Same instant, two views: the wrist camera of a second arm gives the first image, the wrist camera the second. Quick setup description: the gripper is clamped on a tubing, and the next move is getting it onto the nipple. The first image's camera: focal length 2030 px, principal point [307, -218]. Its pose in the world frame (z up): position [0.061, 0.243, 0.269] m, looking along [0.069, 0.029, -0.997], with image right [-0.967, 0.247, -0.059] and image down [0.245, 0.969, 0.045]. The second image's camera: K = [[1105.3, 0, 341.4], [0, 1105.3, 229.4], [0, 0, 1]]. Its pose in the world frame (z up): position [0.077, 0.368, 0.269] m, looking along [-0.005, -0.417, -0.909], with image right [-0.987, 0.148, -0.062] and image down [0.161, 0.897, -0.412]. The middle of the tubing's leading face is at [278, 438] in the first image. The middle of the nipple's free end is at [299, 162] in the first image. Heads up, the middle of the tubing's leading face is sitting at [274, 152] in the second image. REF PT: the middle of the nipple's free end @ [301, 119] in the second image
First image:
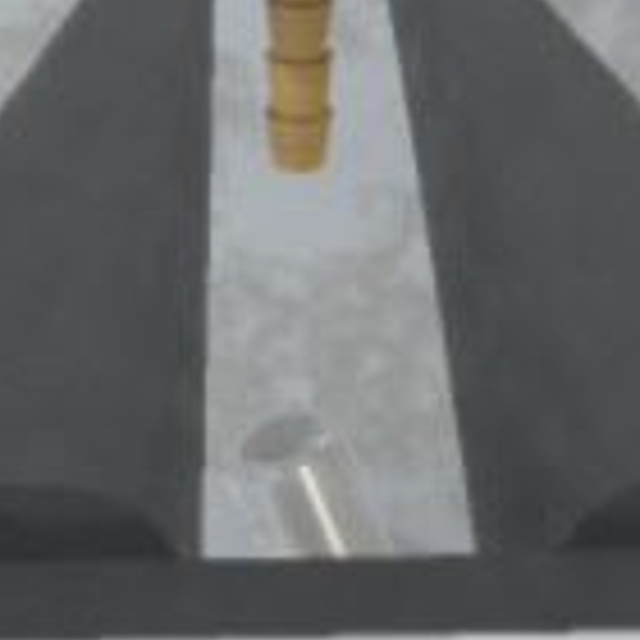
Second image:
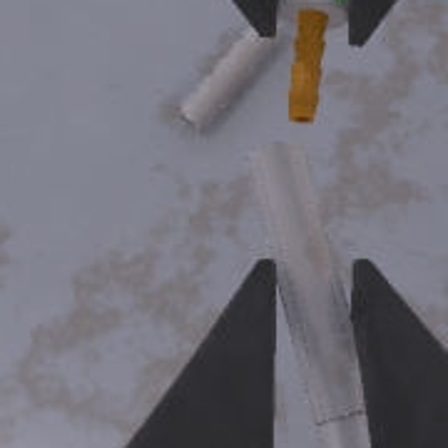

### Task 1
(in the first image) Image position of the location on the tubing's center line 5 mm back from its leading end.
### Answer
[304, 497]
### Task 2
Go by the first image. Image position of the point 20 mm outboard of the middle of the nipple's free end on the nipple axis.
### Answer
[298, 395]
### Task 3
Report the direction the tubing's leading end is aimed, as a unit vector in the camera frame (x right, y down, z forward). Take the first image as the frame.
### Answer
[-0.35, -0.91, -0.22]
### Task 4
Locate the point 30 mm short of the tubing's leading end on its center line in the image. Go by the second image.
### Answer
[328, 353]
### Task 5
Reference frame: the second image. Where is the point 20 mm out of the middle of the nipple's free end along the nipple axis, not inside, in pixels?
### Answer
[287, 238]
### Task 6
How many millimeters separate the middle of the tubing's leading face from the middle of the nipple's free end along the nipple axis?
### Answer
12.0 mm
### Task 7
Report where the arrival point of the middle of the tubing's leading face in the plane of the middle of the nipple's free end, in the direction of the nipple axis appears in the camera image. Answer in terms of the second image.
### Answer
[284, 74]
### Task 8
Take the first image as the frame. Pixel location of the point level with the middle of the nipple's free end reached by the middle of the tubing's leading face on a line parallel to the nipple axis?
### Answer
[278, 280]
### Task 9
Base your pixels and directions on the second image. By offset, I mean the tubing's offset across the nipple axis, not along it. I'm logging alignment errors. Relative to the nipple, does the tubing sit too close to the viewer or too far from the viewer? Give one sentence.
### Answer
It sits too close to the viewer.
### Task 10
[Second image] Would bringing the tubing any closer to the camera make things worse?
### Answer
Yes
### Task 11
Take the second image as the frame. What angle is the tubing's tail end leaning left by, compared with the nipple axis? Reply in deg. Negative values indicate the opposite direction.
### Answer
-21
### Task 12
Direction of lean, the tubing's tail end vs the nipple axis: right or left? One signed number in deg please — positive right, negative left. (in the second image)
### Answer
21
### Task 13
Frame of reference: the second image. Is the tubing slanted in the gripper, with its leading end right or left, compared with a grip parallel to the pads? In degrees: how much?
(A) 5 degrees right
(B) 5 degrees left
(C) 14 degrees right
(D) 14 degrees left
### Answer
D
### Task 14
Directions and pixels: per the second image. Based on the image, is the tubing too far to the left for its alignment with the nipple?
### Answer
Yes
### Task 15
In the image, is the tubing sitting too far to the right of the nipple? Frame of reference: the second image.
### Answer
No
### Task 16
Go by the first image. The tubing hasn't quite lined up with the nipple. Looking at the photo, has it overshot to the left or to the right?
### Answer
It has overshot to the left.
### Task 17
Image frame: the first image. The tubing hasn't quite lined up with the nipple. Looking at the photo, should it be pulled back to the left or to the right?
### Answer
It should be pulled back to the right.
